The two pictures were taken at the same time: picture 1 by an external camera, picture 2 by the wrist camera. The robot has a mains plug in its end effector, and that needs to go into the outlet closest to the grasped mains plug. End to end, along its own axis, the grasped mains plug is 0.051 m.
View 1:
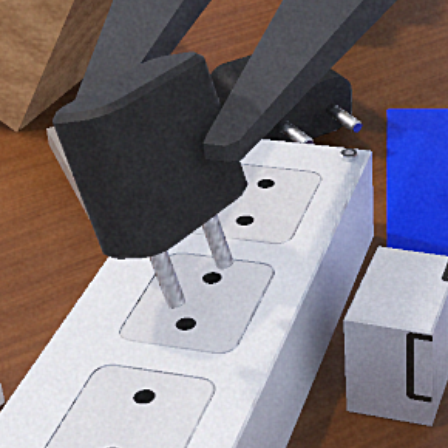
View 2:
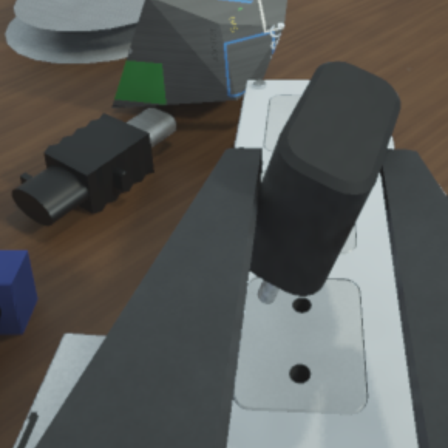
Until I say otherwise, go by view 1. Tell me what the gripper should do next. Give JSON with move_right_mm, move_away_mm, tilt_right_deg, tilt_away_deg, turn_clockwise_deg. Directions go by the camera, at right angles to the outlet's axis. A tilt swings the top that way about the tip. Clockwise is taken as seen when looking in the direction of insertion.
{"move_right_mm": -1.0, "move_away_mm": 10.9, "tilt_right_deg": 13, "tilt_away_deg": -15, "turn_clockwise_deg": -16}

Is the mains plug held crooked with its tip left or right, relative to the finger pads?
right

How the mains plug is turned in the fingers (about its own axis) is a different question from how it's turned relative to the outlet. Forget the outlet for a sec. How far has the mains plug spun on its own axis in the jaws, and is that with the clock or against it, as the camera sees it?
18 degrees with the clock

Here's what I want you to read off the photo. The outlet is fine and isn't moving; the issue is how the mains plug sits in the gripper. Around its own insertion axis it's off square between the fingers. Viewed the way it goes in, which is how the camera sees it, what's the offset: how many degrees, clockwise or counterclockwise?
18 degrees clockwise
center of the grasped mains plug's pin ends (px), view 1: [202, 285]
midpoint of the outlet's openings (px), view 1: [199, 300]
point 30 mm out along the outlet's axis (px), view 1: [188, 197]
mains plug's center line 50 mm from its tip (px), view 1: [129, 87]
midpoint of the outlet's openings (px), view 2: [301, 337]
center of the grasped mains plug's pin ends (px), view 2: [279, 265]
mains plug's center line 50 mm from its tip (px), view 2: [344, 119]
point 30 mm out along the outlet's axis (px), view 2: [297, 237]
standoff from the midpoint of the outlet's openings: 12 mm
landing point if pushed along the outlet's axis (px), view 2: [281, 304]
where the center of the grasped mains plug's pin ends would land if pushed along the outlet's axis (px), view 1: [206, 327]
